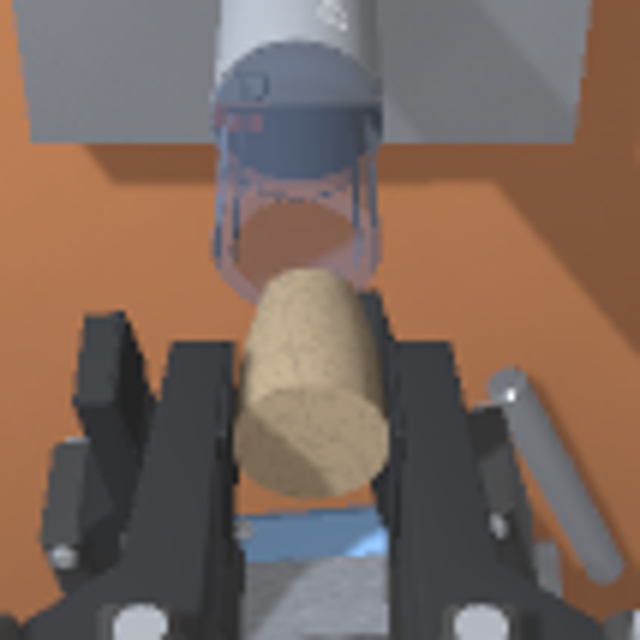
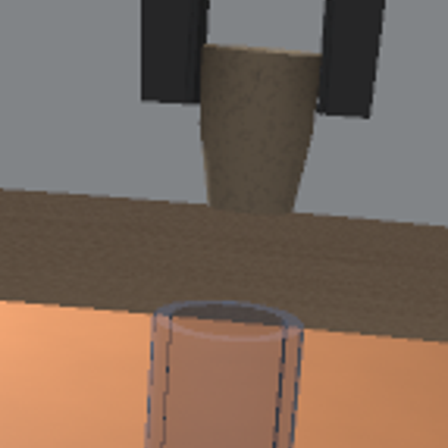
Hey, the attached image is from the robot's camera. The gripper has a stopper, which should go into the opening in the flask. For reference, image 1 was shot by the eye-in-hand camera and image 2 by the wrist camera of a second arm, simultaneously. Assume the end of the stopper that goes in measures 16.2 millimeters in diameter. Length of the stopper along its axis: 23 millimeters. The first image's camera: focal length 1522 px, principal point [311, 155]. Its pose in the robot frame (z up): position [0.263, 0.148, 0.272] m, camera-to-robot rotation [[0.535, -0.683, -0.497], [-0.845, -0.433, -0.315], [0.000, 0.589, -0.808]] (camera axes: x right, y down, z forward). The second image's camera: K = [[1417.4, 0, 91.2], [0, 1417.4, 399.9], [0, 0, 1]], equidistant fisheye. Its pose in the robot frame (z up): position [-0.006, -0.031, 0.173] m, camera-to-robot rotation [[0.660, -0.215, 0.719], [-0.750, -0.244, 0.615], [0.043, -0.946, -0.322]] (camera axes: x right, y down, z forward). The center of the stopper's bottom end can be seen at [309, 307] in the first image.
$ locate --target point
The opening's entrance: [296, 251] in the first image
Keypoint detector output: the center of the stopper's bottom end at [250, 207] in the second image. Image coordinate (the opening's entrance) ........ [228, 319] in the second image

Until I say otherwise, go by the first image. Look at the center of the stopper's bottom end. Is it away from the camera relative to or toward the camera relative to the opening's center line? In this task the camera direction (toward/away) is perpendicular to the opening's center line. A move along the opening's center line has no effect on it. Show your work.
The first image: leading end at [309, 307], opening at [296, 251]
The second image: leading end at [250, 207], opening at [228, 319]
Let g be the gap along the axis, d the offset away from the first image's camera, and s the offset to the right in the first image
s ≈ 1.7 mm
In the first image it looks 6.7 mm out along the axis: 0.64 g + 0.77 d - 0.01 s = 6.7
In the second image it looks 16.4 mm out along the axis: 0.96 g - 0.26 d - 0.01 s = 16.4
Solving: g = 15.9 mm, d = -4.5 mm
So: Toward
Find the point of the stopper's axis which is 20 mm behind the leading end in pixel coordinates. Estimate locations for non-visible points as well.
[311, 425]
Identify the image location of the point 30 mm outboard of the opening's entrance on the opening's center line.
[294, 419]
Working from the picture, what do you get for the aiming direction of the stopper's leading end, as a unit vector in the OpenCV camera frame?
[-0.01, -0.56, 0.83]
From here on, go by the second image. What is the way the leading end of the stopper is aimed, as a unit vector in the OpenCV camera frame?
[-0.05, 0.96, 0.29]
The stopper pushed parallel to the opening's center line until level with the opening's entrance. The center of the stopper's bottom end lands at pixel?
[242, 313]
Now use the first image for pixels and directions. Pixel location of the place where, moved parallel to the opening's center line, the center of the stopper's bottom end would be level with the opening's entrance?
[309, 225]
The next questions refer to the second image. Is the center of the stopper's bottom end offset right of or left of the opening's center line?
Right
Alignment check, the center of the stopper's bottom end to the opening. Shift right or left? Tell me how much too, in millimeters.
Left, 2.0 mm
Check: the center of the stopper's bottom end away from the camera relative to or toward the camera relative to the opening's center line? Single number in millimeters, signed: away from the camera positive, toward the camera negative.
+4.3
